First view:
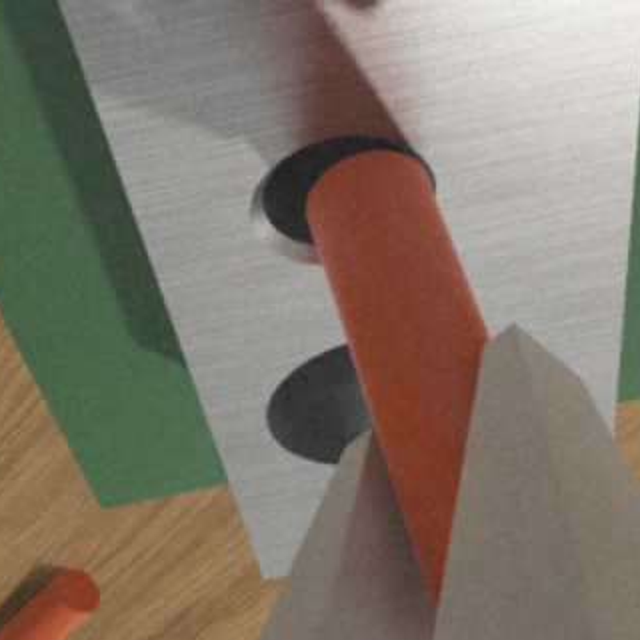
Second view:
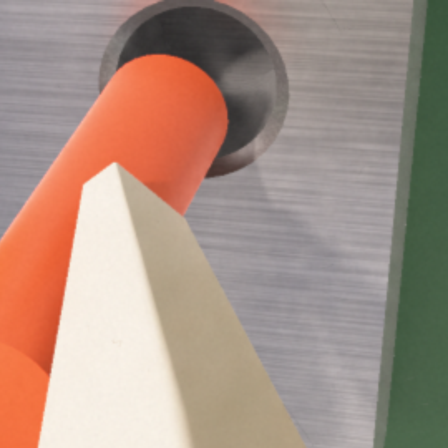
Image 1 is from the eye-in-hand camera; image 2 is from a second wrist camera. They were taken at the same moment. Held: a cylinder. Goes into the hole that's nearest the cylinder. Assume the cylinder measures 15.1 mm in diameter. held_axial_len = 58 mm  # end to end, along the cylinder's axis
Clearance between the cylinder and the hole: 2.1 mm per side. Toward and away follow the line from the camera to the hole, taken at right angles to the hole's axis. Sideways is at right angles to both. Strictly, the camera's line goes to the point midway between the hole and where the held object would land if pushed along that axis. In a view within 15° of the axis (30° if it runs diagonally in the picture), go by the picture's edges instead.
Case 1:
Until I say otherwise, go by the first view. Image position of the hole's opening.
x=344, y=204

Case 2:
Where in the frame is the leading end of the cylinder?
x=368, y=200

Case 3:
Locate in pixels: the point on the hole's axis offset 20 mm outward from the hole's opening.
x=373, y=336

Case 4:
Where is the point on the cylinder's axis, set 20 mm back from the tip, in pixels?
x=412, y=324

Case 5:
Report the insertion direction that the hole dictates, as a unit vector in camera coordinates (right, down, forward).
[-0.19, -0.86, 0.47]

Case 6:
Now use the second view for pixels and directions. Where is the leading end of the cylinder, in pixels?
x=165, y=114

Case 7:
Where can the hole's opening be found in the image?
x=192, y=90

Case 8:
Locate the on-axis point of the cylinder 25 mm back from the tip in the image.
x=99, y=221

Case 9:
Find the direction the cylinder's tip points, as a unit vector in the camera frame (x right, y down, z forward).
[0.35, -0.58, 0.73]

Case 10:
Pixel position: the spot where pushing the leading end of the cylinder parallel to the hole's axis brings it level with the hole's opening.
x=168, y=106

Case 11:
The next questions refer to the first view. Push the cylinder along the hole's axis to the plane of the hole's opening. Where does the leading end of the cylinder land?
x=364, y=186

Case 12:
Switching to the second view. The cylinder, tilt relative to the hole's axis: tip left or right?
Right

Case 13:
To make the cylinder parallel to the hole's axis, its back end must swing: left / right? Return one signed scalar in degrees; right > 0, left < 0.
2

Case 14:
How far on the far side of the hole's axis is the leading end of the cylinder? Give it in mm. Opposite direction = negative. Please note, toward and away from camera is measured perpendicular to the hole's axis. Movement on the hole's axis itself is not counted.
3.2

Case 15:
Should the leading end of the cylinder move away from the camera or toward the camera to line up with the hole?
Toward

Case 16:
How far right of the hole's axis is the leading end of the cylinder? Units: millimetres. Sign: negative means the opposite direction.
-1.6

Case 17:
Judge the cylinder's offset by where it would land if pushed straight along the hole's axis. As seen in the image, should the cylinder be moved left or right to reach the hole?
Right

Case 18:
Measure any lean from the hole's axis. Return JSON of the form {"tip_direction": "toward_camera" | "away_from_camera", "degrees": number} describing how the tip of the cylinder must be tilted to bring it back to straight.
{"tip_direction": "away_from_camera", "degrees": 6}

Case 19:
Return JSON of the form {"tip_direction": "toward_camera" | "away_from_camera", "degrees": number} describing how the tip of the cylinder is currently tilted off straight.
{"tip_direction": "toward_camera", "degrees": 6}
